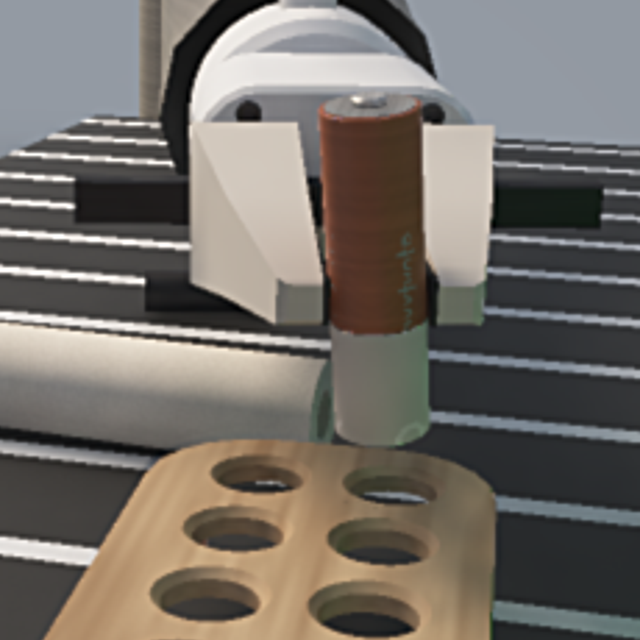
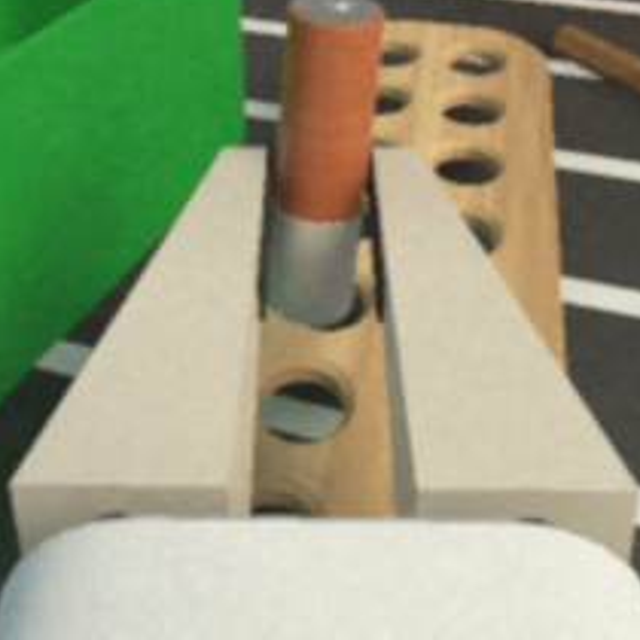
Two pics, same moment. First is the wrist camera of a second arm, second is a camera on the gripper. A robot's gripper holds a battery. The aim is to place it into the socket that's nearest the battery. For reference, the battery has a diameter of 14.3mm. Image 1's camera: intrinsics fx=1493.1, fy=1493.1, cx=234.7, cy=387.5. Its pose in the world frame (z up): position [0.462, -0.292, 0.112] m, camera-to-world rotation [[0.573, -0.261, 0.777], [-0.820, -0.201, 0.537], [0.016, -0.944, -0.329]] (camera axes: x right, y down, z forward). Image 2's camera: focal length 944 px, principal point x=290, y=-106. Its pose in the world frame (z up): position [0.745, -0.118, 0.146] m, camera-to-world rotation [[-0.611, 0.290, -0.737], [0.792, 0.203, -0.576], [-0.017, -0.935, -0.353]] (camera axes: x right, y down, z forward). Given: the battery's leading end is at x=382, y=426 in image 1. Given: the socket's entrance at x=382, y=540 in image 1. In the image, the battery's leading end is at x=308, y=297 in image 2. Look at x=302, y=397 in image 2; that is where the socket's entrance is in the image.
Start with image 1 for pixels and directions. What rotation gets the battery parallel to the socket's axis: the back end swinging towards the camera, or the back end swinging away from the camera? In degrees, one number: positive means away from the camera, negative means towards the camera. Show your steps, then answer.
If it were straight, the battery would be seen about 69° from end-on
It's seen about 63° from end-on
Its back end leans 69 - 63 = 6° towards the camera, so its tip points away from the camera
Answer: 6
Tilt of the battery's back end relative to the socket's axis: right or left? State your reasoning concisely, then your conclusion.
Tip at x=382, y=426
50 mm back along its center line: x=369, y=104
If it were straight, that would be at x=399, y=95
The difference has a component of 28.8 px left
At about 7.19 px/mm, that's 28.8 / 7.19 = 4.0 mm
Its back end leans asin(4.0 / 50) = 5° that way, so its tip points right
Answer: Left
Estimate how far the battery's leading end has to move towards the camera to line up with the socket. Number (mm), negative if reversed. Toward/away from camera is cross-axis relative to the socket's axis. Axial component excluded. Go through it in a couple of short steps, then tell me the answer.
Image 1: tip at x=382, y=426, socket at x=382, y=540
Image 2: tip at x=308, y=297, socket at x=302, y=397
Let g be the gap along the axis, d the offset away from image 1's camera, and s the offset to the right in image 1
s ≈ -1.0 mm
In image 1 it looks 17.2 mm out along the axis: 0.91 g + 0.42 d = 17.2
In image 2 it looks 14.2 mm out along the axis: 0.66 g - 0.74 d + 0.12 s = 14.2
Solving: g = 19.7 mm, d = -1.8 mm
Answer: -1.8
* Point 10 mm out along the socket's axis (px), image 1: x=385, y=482
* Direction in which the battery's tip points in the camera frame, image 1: [0.08, 0.90, 0.43]
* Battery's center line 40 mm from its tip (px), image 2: x=330, y=69
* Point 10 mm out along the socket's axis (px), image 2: x=301, y=351
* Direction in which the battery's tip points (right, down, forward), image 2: [-0.08, 0.96, 0.26]
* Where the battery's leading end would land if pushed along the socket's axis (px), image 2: x=309, y=389
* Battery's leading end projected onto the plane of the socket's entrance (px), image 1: x=376, y=544
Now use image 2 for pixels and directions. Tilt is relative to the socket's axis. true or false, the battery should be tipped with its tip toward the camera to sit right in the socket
false
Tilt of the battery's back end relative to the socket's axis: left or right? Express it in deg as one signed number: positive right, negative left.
6
